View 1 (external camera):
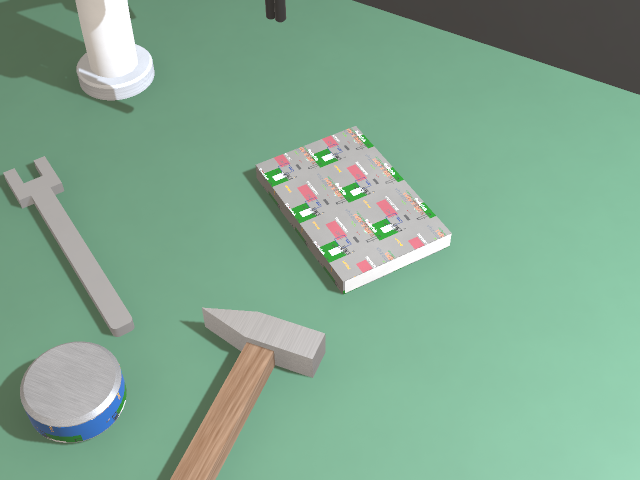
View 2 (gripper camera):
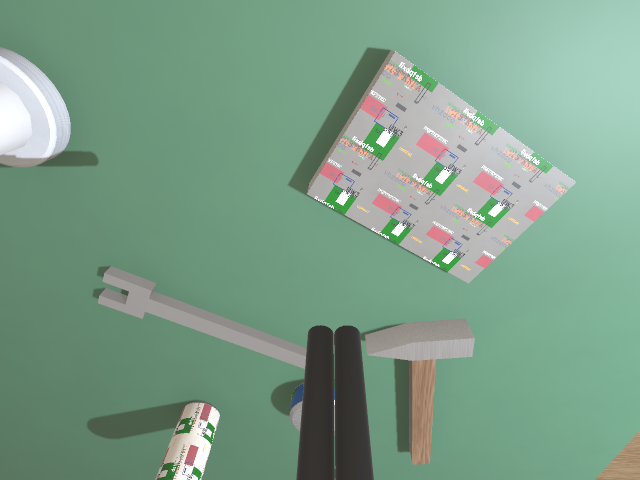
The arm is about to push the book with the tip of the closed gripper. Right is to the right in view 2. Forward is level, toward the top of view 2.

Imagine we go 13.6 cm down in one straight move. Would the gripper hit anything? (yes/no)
no
